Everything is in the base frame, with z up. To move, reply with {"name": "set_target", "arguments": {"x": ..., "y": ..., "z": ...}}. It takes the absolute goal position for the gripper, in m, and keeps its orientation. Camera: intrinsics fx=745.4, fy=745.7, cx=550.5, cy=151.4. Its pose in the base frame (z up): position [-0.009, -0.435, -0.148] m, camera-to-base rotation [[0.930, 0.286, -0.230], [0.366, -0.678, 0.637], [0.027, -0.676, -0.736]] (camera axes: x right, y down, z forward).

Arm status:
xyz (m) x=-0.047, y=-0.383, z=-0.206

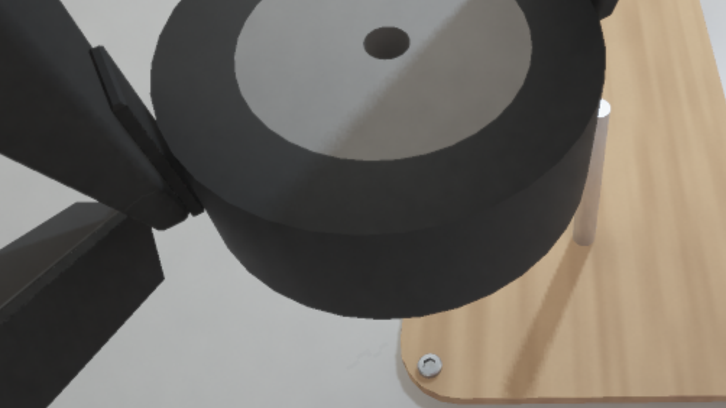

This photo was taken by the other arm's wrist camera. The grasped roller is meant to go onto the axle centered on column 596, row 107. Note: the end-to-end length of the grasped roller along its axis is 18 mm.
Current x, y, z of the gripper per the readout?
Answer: x=-0.047, y=-0.383, z=-0.206

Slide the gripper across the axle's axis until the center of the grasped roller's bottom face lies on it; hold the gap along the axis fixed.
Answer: {"name": "set_target", "arguments": {"x": -0.031, "y": -0.353, "z": -0.206}}
